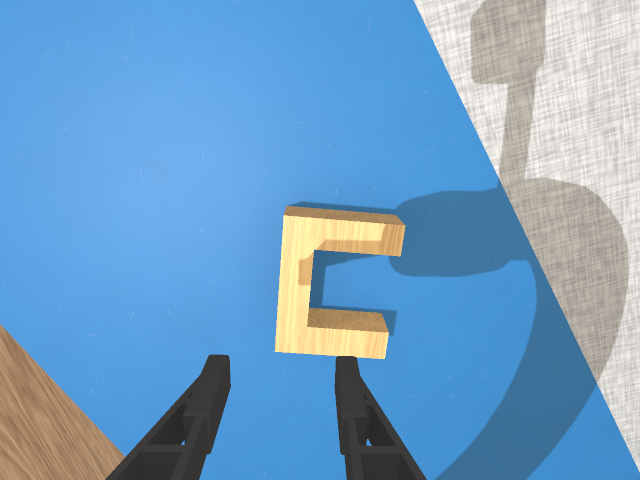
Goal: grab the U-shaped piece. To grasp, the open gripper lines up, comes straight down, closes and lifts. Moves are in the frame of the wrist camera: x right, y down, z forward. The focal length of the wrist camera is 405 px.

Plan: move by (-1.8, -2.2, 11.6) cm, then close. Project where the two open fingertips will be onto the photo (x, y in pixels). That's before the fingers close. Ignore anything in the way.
(240, 287) and (303, 288)

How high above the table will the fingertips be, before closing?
0.7 cm

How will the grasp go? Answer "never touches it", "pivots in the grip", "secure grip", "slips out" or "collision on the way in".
collision on the way in
